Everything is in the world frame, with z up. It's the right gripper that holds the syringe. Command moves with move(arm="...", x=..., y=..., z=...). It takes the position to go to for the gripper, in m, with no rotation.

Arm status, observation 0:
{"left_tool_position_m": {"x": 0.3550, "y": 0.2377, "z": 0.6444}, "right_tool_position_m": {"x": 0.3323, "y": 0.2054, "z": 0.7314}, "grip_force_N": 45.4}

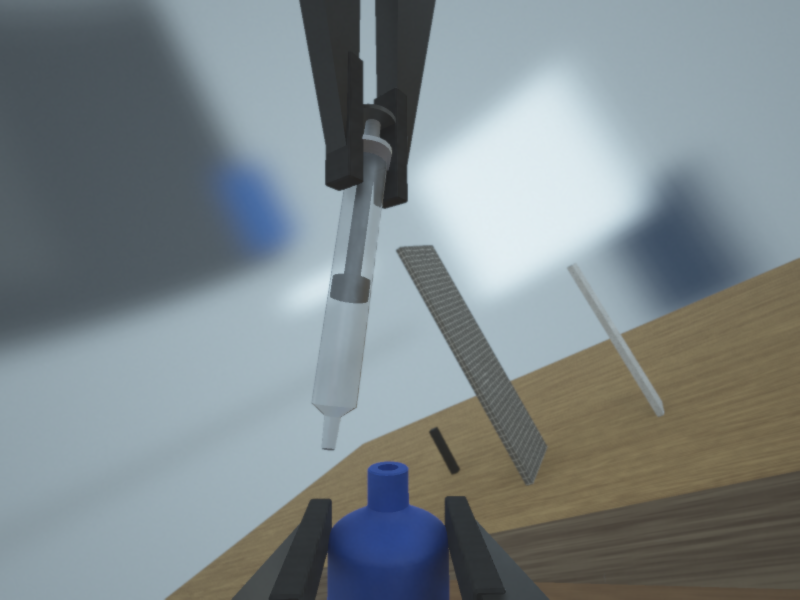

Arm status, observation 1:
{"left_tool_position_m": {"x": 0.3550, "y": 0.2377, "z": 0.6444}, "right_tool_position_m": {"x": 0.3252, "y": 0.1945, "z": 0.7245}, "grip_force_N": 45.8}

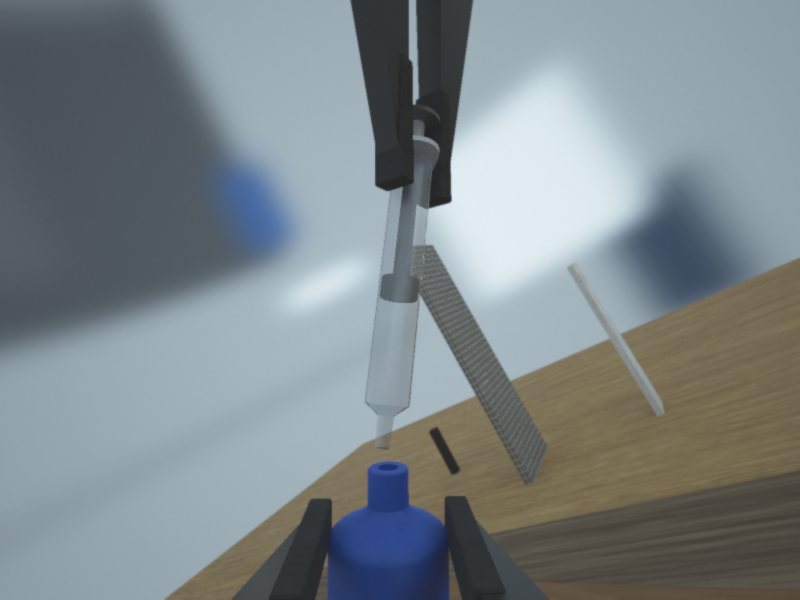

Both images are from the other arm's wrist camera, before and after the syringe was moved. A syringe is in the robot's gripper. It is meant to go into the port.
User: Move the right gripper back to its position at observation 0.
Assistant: move(arm="right", x=0.3323, y=0.2054, z=0.7314)
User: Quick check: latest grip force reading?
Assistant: 45.8 N
